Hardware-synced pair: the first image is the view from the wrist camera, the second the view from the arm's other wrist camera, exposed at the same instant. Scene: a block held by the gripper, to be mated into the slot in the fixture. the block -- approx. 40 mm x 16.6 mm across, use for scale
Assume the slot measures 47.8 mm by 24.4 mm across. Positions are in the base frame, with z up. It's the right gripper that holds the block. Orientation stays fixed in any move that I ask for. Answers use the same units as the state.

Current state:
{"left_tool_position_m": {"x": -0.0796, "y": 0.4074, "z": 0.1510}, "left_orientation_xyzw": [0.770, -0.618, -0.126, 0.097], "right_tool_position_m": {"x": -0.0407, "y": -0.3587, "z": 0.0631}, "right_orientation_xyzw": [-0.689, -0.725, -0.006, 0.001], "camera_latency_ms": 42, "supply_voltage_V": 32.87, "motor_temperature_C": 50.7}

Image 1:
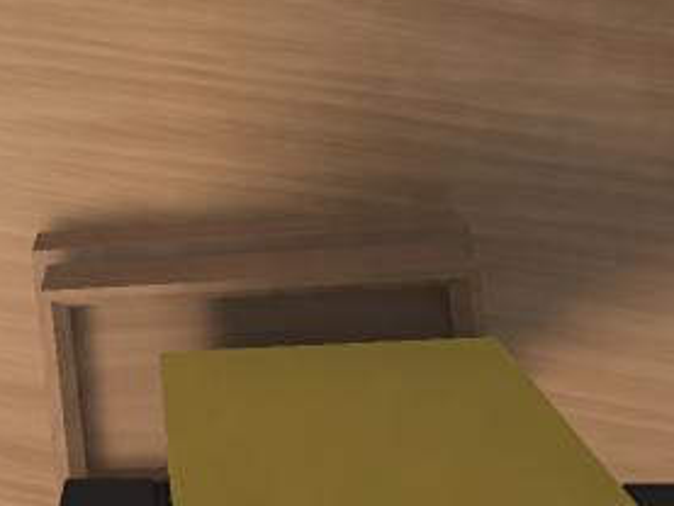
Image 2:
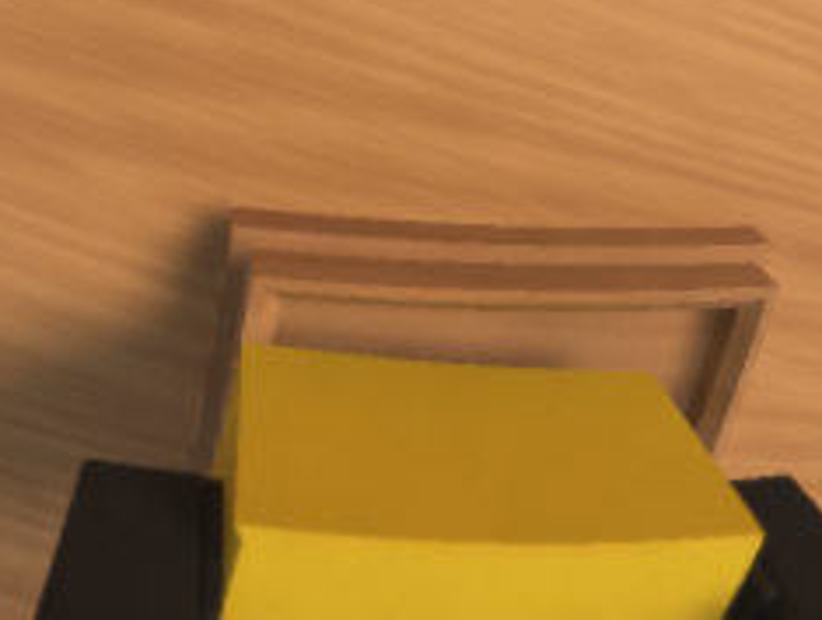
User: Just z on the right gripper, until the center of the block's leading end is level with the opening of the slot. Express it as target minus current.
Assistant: {"x": 0.0000, "y": 0.0000, "z": -0.0012}
